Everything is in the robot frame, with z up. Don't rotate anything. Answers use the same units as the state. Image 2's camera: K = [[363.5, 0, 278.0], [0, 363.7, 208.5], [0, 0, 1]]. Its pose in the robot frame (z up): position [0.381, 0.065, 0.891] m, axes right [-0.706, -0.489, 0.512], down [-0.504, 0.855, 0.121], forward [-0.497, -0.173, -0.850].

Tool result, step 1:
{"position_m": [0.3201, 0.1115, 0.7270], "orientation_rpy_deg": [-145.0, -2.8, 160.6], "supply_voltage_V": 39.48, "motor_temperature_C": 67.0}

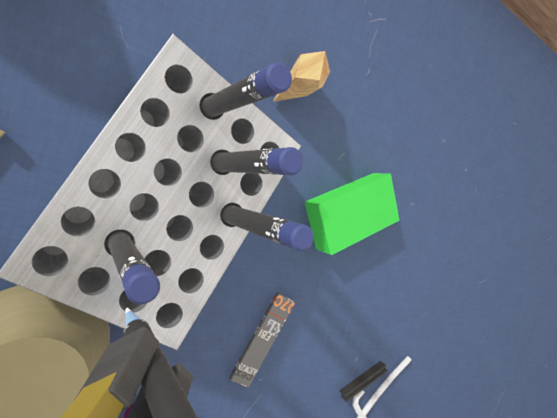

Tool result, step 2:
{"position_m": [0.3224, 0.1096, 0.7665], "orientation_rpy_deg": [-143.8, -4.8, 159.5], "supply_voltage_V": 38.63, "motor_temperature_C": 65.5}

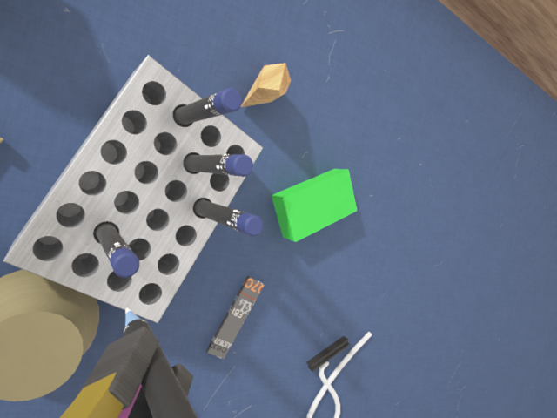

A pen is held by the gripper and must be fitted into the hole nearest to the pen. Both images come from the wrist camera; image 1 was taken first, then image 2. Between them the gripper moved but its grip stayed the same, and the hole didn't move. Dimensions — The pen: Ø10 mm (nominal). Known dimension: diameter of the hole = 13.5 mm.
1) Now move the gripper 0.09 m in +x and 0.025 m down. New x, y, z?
[0.4124, 0.1096, 0.7415]
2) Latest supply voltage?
38.63 V
